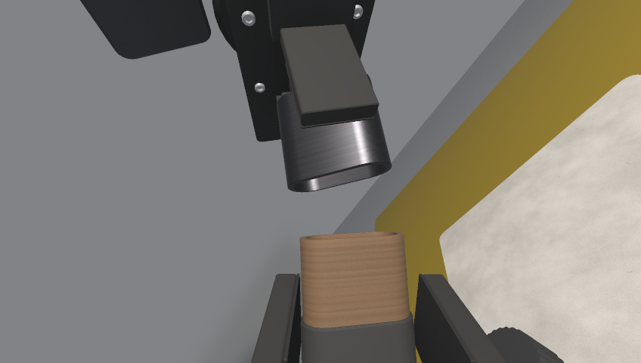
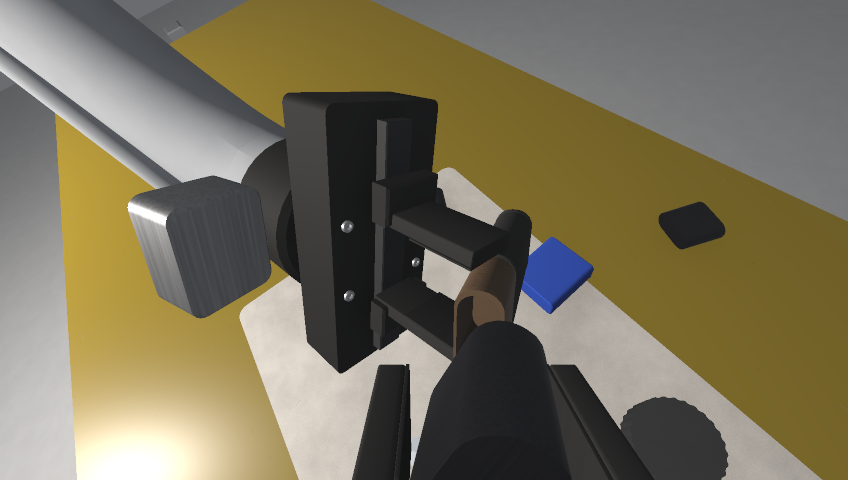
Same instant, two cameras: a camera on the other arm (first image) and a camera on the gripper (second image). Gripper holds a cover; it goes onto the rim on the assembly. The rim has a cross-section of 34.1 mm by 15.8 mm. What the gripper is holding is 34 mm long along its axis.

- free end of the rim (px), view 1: [351, 235]
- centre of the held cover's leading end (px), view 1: [338, 179]
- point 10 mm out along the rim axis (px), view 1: [349, 204]
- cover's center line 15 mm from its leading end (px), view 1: [331, 141]
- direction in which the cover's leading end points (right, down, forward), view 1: [0.16, 0.95, -0.25]
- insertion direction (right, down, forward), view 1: [0.05, 0.99, -0.10]
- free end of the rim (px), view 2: [477, 337]
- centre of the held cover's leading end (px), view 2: [484, 380]
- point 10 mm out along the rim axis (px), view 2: [469, 357]
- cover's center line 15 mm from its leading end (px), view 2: [482, 426]
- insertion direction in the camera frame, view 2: [0.36, -0.37, 0.86]
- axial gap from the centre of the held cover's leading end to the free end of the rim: 19.5 mm
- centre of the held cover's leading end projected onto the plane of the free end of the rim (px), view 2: [497, 335]
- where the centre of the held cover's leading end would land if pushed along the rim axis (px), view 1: [341, 234]
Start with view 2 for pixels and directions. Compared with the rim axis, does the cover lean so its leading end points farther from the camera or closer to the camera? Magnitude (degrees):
7.3° farther
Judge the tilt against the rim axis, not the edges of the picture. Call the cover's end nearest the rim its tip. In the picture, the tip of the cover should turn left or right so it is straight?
right
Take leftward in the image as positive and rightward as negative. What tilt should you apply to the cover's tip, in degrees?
-8.2°
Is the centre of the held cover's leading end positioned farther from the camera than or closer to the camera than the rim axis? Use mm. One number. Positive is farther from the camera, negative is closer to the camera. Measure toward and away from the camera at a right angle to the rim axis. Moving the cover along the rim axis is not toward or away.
-3.3
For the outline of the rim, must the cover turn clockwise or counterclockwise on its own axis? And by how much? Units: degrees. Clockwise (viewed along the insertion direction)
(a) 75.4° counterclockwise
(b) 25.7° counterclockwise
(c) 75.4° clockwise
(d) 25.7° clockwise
b
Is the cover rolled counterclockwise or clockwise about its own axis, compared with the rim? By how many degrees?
25.7° clockwise
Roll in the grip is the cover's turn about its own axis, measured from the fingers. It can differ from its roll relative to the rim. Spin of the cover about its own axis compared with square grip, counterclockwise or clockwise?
clockwise
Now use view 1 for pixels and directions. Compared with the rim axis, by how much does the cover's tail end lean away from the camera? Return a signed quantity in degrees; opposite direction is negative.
8.2
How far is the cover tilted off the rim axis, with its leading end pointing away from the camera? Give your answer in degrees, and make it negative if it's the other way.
-8.2
